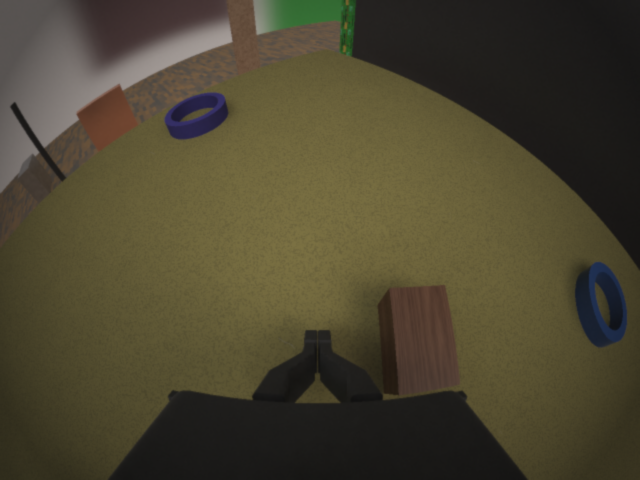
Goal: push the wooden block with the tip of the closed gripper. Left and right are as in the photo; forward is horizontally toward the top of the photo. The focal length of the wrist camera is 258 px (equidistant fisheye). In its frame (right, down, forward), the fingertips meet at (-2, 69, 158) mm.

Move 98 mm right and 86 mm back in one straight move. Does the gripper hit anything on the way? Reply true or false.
true

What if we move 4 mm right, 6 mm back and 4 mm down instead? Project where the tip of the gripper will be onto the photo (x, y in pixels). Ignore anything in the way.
(323, 355)

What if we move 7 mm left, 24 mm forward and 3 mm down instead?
(307, 312)

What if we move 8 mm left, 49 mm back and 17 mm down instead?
(305, 416)

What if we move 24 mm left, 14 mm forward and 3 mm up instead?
(280, 324)
